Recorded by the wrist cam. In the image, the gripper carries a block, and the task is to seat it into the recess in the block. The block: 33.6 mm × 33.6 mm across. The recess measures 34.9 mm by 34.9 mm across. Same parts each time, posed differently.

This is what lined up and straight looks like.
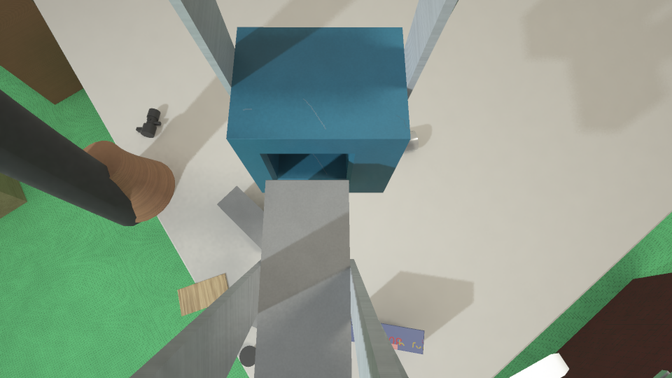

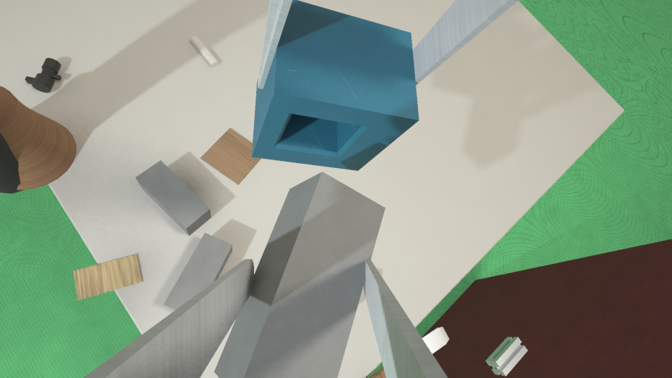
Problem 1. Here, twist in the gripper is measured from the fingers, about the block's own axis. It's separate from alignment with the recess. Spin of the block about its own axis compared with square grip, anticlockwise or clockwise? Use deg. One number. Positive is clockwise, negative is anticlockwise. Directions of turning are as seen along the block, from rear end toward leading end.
31

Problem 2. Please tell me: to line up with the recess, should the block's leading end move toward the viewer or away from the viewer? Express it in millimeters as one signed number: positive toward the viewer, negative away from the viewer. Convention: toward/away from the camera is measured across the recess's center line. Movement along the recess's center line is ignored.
-8.8

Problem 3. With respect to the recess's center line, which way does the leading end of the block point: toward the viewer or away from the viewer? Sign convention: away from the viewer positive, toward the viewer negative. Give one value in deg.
6
